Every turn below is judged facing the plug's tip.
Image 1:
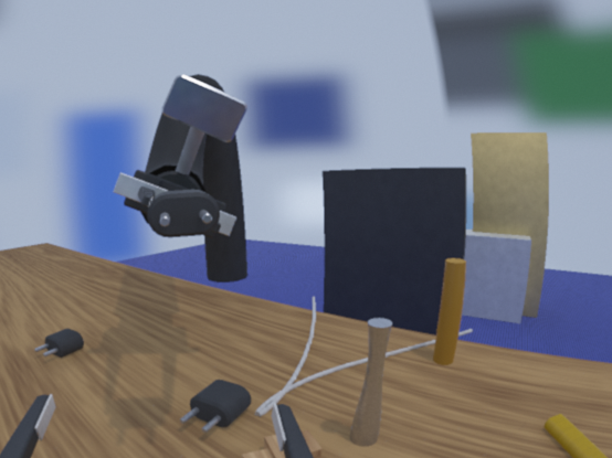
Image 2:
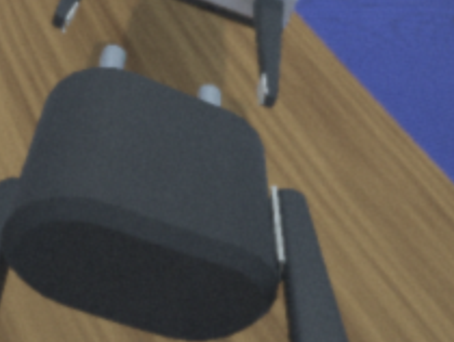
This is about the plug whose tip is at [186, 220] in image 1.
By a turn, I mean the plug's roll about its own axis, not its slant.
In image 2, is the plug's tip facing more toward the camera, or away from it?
away

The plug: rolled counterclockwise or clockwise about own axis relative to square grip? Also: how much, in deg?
25° counterclockwise

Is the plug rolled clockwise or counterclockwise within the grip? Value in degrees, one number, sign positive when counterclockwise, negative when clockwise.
25
